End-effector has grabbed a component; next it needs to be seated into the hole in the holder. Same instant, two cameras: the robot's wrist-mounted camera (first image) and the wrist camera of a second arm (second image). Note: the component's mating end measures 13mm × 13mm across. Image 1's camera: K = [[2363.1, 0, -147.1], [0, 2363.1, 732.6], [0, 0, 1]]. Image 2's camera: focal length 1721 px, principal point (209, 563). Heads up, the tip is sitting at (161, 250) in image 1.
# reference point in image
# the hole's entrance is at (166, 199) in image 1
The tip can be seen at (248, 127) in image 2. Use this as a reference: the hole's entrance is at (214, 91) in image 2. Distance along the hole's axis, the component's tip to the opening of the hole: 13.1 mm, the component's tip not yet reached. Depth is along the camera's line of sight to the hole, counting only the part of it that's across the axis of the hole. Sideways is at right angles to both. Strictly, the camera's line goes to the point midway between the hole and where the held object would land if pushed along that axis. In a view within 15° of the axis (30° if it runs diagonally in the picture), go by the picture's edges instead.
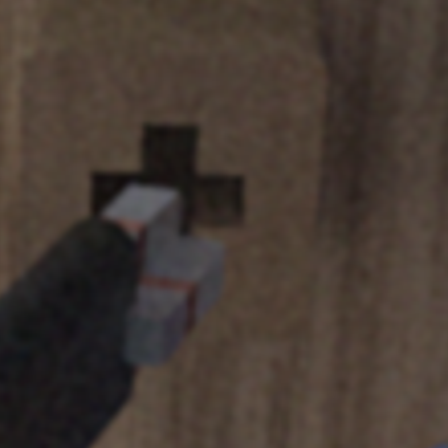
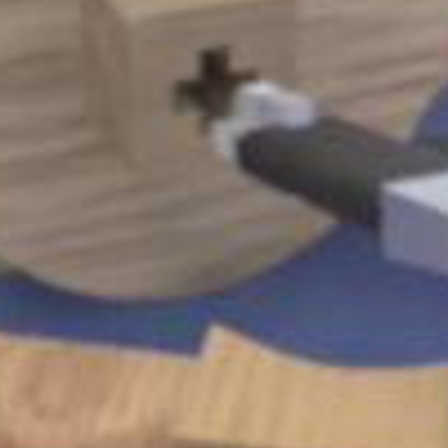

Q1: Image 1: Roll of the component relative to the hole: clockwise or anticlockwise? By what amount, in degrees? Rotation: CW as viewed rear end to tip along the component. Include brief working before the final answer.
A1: Across its tip, its midline runs from (105, 242) to (217, 258)
Matched to the hole, that would run from (105, 242) to (217, 258)
So it's rolled about 0°
=> 0°
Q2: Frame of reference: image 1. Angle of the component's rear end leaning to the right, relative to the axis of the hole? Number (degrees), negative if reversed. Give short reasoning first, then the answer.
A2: Tip at (161, 250)
30 mm back along its center line: (38, 382)
If it were straight, that would be at (145, 391)
The difference has a component of 107.8 px to the left
At about 13.08 px/mm, that's 107.8 / 13.08 = 8.2 mm
Its rear end leans asin(8.2 / 30) = 16° that way, so its tip points to the right
=> -16
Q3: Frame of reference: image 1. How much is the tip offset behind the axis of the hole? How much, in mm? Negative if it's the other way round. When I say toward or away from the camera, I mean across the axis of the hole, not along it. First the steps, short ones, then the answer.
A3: Image 1: tip at (161, 250), hole at (166, 199)
Image 2: tip at (248, 127), hole at (214, 91)
Let g be the gap along the axis, d the offset away from image 1's camera, and s the offset to the right in image 1
s ≈ 0.0 mm
In image 1 it looks 4.3 mm out along the axis: 0.33 g + 0.94 d = 4.3
In image 2 it looks 7.1 mm out along the axis: 0.55 g - 0.56 d + 0.62 s = 7.1
Solving: g = 12.9 mm, d = 0.0 mm
=> 0.0
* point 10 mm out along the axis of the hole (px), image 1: (162, 238)
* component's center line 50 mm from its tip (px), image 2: (402, 191)
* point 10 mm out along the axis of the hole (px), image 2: (240, 119)
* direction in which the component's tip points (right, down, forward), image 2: [-0.36, -0.37, 0.86]
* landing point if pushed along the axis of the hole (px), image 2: (214, 91)
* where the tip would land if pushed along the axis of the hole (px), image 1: (166, 199)
